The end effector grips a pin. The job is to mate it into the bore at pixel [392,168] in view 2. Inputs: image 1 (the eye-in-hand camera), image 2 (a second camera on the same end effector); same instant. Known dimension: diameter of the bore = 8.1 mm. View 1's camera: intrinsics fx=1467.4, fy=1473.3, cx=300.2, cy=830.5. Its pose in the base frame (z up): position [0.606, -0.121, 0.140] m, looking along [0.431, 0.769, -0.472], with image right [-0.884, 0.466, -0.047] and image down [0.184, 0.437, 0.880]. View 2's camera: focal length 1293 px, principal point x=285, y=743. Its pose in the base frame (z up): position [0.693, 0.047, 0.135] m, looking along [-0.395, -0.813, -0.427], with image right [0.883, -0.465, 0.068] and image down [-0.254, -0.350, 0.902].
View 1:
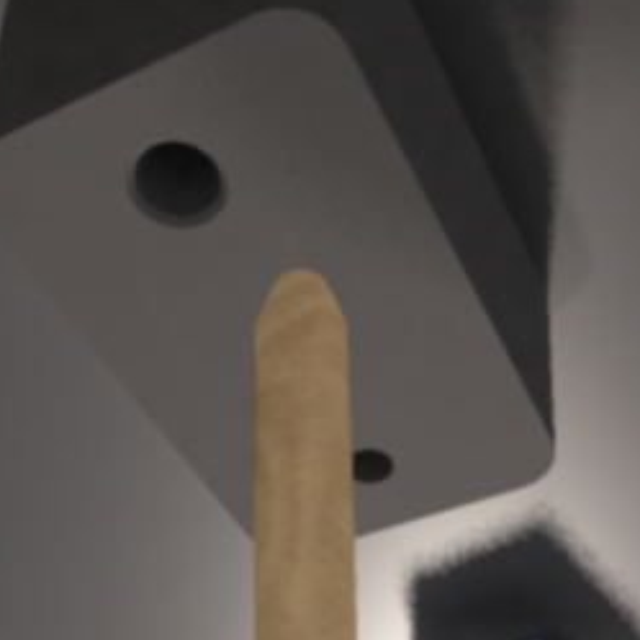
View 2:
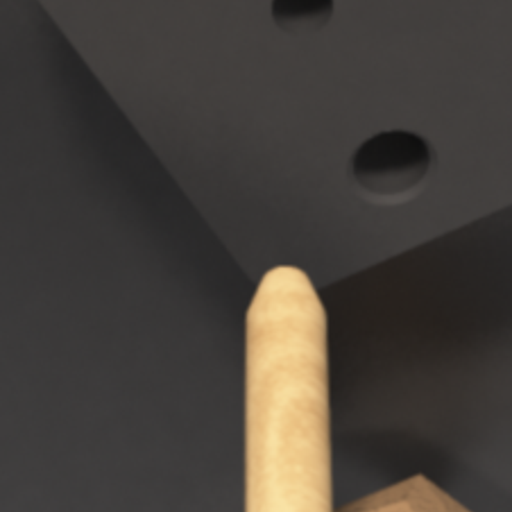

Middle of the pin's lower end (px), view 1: x=300, y=292
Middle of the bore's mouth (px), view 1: x=176, y=184
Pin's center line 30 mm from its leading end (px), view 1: x=304, y=573
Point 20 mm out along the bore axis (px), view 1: x=156, y=341
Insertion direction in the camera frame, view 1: [0.05, -0.88, 0.47]
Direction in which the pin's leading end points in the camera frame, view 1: [-0.01, -0.89, 0.45]
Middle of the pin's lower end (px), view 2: x=285, y=286
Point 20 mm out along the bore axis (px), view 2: x=413, y=313
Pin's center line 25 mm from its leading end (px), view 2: x=288, y=486
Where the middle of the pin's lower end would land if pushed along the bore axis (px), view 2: x=276, y=182
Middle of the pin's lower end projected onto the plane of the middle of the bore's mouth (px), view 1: x=308, y=179

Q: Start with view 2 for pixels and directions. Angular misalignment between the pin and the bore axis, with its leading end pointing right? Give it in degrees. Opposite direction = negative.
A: +3

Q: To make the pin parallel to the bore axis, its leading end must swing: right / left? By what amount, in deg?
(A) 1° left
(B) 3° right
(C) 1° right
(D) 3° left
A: D

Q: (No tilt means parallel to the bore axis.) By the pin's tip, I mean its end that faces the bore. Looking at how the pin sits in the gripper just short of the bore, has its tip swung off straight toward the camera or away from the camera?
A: Its tip has swung 2° away from the camera.

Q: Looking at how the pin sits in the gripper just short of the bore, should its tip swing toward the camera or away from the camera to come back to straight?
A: Its tip should swing 2° toward the camera.

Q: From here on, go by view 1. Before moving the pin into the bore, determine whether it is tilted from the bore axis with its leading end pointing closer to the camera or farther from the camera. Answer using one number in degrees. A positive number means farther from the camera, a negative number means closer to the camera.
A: -1
